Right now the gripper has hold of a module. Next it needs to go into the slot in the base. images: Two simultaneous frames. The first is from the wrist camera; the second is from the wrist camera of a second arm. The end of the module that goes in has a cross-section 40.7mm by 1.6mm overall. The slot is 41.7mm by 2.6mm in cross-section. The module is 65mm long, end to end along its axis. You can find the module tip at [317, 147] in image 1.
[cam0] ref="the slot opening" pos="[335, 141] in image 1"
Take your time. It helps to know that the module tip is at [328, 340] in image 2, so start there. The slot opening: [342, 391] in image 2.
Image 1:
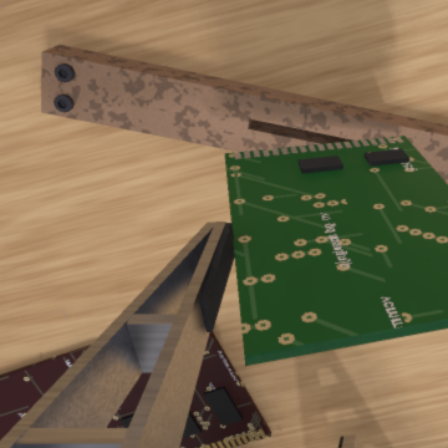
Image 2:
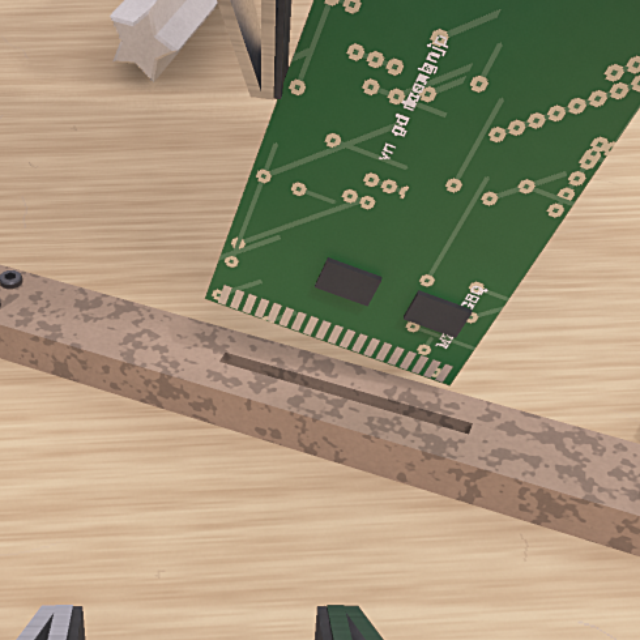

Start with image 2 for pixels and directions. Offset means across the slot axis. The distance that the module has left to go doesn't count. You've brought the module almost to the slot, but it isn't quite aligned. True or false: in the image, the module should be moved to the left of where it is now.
False
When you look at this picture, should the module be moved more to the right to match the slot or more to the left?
right
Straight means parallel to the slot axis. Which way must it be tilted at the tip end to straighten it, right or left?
right
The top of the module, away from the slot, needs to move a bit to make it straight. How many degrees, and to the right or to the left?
16° to the left
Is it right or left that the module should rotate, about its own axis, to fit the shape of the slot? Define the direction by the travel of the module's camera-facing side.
left
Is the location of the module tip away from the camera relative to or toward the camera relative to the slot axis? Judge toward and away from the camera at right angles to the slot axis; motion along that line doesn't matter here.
away
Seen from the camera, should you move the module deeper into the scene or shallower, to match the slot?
Shallower
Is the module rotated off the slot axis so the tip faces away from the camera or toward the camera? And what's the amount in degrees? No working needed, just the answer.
away, 1 degree
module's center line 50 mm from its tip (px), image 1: [377, 269]
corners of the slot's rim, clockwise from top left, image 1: [249, 118], [421, 154], [418, 163], [247, 129]
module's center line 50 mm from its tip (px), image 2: [482, 43]
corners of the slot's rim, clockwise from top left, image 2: [225, 352], [472, 423], [468, 434], [219, 361]
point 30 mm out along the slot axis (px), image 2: [365, 232]
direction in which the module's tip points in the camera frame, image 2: [-0.26, 0.60, 0.76]
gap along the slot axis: 8.5 mm
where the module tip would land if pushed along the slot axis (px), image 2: [323, 381]
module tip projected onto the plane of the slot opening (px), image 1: [321, 134]
